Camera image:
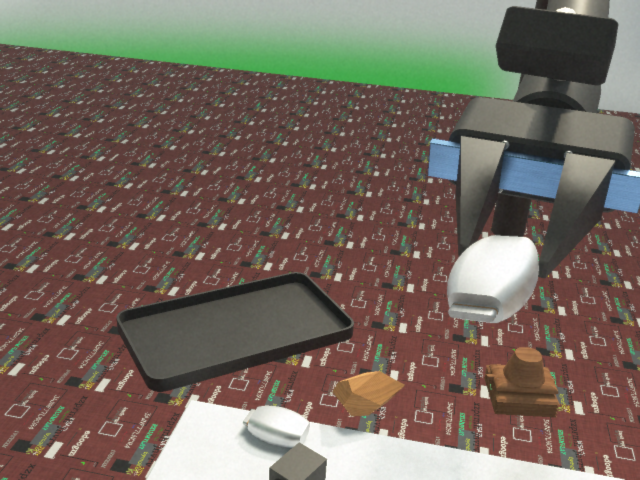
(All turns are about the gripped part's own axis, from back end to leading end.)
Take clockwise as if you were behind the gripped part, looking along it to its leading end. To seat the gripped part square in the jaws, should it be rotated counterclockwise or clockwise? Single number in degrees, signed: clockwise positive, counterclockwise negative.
-13.8
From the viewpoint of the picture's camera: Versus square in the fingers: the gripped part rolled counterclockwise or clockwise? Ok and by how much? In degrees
counterclockwise, 13.8 deg
